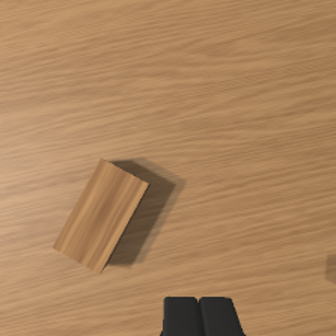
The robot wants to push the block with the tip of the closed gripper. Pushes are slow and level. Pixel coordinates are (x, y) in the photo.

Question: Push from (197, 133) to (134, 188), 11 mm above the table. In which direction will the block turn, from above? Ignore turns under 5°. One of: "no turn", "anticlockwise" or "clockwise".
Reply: no turn
